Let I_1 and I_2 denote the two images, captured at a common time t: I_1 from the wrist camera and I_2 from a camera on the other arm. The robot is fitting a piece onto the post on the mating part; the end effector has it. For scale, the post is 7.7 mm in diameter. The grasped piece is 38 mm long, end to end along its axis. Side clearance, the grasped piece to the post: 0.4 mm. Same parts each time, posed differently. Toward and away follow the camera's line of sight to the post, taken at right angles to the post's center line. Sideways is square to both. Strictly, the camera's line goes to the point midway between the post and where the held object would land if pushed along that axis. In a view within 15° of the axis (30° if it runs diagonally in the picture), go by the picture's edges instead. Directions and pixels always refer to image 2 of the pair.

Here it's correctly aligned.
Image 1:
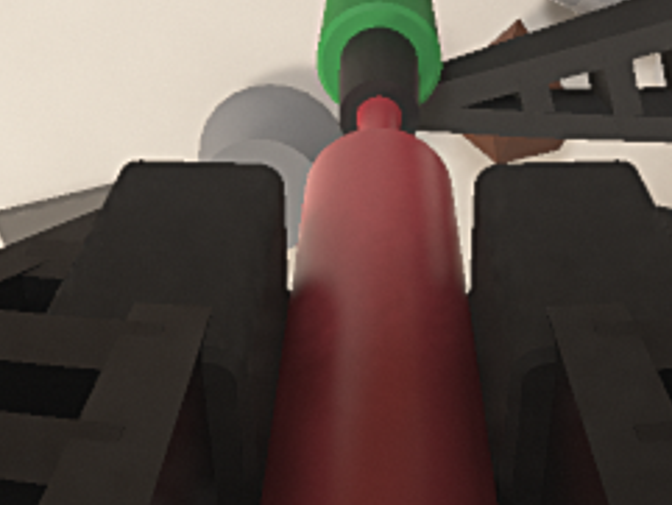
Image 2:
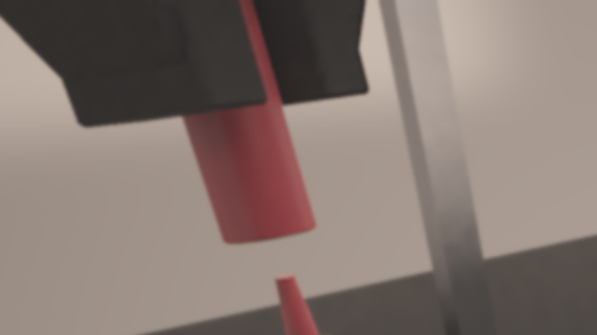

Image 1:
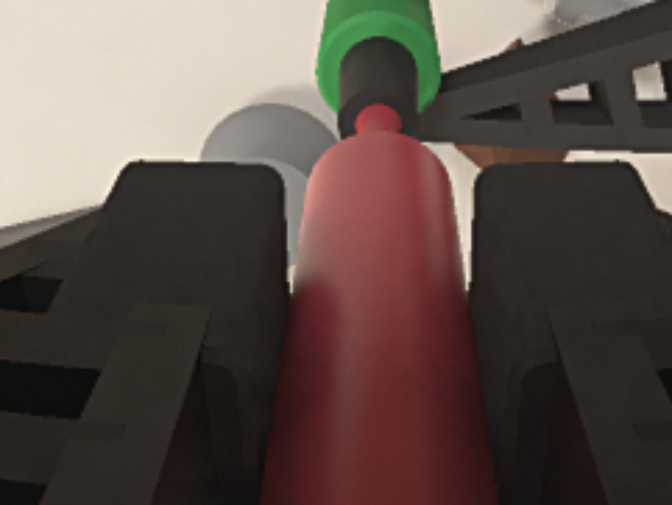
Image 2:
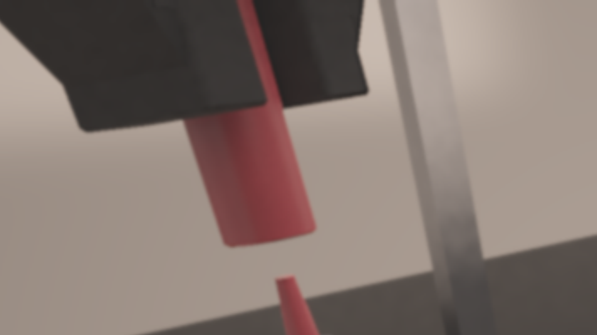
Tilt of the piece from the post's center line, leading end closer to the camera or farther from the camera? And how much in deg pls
0°

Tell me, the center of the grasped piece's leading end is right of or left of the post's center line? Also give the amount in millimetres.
0.1 mm left

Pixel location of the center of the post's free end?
(284, 276)
